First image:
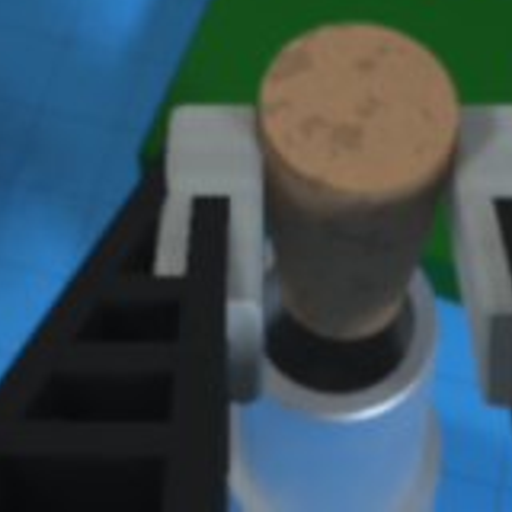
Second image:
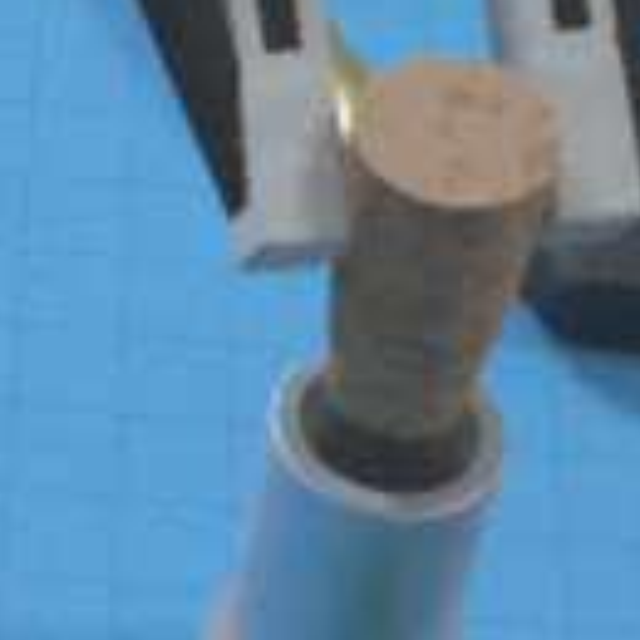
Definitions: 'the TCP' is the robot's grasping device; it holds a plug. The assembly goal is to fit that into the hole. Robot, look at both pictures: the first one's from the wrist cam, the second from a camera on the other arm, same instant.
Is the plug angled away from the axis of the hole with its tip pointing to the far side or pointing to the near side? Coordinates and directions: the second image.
Far side

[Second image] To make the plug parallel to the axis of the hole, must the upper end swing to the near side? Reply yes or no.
No

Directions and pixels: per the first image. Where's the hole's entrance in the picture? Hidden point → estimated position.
(333, 315)

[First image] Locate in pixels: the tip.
(341, 279)

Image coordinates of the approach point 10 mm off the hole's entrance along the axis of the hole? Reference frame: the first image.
(335, 267)

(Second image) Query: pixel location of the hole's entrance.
(390, 423)

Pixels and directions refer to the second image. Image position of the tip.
(397, 381)

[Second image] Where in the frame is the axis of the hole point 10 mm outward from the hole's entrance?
(410, 342)

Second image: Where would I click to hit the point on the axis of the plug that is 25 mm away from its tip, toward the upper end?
(446, 170)

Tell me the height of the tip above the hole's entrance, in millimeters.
6.2 mm

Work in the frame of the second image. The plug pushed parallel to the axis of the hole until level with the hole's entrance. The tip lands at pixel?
(385, 431)

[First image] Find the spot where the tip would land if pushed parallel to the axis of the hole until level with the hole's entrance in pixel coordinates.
(340, 308)
